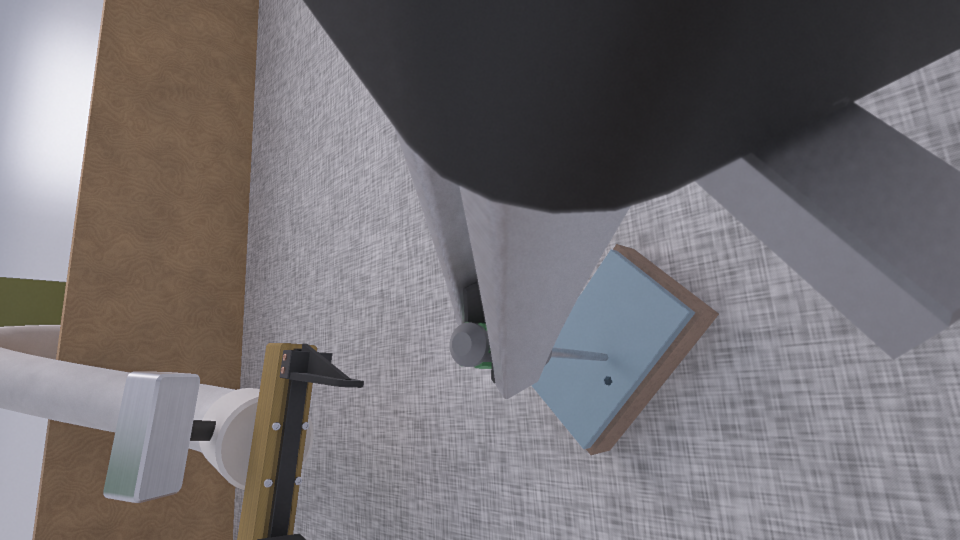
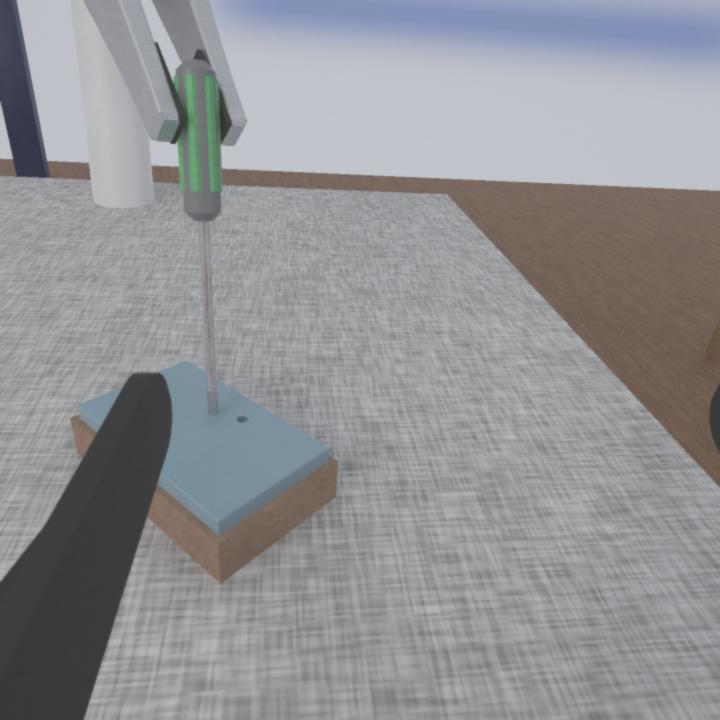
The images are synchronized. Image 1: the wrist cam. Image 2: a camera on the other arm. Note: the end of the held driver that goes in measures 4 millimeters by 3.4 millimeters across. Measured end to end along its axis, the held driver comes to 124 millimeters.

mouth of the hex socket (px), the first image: [607, 380]
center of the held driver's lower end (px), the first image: [604, 357]
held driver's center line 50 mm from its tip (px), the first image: [564, 353]
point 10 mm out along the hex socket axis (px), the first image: [596, 381]
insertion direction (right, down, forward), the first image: [0.70, 0.12, 0.70]
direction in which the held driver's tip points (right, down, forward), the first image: [0.52, 0.18, 0.83]
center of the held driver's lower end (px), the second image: [213, 413]
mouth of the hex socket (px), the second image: [242, 418]
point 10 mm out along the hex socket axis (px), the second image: [242, 397]
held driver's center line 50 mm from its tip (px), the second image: [206, 285]
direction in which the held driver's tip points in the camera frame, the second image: [-0.02, 0.96, 0.29]
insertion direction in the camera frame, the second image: [-0.07, 0.86, 0.50]
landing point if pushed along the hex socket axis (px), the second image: [213, 417]
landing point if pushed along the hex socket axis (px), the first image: [606, 357]
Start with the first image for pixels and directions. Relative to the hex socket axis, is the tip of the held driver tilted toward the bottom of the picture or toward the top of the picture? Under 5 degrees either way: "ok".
ok
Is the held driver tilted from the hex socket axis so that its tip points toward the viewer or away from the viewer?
away
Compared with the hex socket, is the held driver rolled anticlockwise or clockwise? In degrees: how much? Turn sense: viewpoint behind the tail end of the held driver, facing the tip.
Hard to tell from this view: probably between 9 degrees clockwise and 25 degrees anticlockwise. I'd look again from closer, or from another side.
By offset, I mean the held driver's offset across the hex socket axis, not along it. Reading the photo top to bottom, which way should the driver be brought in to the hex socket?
Toward the bottom
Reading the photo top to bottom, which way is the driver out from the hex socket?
Toward the top
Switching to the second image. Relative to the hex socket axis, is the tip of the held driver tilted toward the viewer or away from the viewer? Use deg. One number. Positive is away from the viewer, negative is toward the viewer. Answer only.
-13
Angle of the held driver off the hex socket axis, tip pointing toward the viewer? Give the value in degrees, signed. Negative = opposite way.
13
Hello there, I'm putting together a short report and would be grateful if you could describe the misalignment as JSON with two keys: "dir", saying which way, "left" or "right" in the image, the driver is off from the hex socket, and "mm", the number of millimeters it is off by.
{"dir": "left", "mm": 11.2}
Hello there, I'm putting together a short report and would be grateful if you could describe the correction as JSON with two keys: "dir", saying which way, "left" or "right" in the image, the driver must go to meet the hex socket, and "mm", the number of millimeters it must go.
{"dir": "right", "mm": 11.2}
